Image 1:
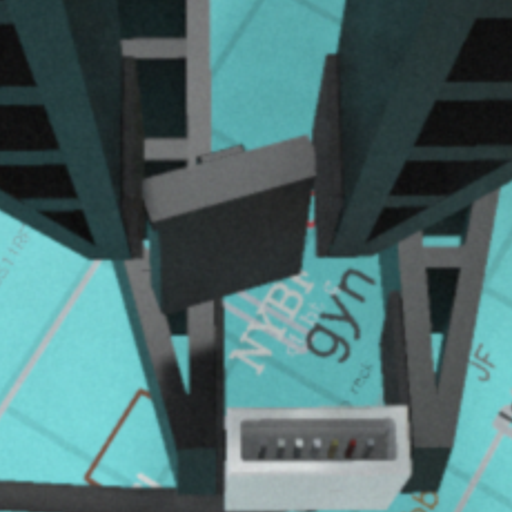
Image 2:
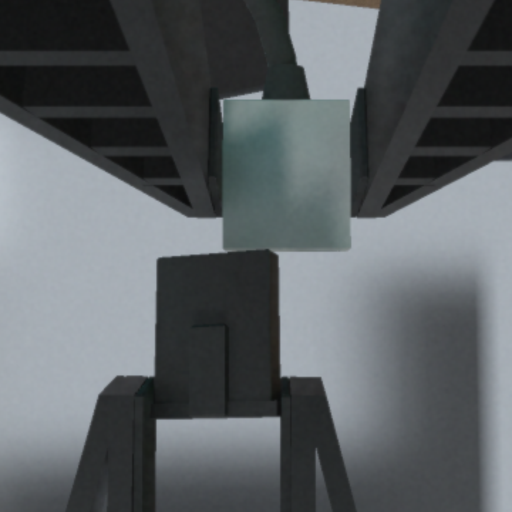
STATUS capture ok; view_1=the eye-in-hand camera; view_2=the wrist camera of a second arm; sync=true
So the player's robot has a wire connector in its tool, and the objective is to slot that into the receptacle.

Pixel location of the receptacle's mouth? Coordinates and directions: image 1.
(318, 439)
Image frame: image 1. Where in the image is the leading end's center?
(226, 279)
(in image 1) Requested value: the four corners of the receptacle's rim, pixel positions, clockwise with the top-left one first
(239, 419), (395, 417), (397, 460), (240, 462)
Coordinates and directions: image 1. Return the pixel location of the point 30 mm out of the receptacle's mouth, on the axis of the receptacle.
(341, 371)
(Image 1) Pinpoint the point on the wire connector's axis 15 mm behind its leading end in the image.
(229, 212)
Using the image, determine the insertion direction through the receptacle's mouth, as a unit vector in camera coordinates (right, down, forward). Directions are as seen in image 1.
[0.00, 0.35, 0.94]
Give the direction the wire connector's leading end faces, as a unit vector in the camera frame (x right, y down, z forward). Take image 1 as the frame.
[-0.01, 0.51, 0.86]
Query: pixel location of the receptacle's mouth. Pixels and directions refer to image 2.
(286, 251)
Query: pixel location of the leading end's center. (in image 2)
(217, 255)
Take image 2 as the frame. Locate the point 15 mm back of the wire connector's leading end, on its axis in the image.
(217, 363)
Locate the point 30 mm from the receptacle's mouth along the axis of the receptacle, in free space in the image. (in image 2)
(286, 442)
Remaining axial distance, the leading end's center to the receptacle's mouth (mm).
1.0 mm
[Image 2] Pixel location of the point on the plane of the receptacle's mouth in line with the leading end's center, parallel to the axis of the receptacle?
(217, 248)
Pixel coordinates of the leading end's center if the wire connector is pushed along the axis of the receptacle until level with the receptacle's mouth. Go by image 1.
(226, 281)
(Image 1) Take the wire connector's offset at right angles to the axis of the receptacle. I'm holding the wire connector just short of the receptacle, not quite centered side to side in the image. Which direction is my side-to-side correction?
Rightward.
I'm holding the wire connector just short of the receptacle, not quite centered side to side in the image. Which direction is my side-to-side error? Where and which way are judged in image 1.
Leftward.
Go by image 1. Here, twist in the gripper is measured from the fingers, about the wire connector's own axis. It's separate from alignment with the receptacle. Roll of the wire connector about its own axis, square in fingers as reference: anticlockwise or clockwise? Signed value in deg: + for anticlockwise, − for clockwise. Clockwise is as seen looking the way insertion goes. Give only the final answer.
18
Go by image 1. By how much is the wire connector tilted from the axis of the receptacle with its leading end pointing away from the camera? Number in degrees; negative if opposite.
-10
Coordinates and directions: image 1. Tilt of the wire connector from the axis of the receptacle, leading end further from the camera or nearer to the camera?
Nearer
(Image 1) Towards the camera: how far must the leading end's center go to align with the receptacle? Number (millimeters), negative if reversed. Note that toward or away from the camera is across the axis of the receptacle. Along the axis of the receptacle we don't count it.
16.4
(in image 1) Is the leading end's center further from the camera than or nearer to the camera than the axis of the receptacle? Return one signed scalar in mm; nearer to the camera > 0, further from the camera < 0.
-16.4
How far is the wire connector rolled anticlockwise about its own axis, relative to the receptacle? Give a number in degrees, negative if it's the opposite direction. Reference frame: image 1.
18
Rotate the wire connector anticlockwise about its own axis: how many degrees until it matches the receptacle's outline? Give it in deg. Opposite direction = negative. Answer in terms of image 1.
-18
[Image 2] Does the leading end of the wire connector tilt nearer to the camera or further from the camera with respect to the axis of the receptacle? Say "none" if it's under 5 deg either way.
Further
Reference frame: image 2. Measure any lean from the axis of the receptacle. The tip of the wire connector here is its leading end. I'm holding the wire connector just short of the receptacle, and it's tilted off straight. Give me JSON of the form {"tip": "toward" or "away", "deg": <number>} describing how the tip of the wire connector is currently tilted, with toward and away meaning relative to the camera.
{"tip": "away", "deg": 10}
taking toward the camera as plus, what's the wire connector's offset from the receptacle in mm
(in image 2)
+18.3 mm
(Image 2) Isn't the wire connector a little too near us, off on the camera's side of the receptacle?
Yes
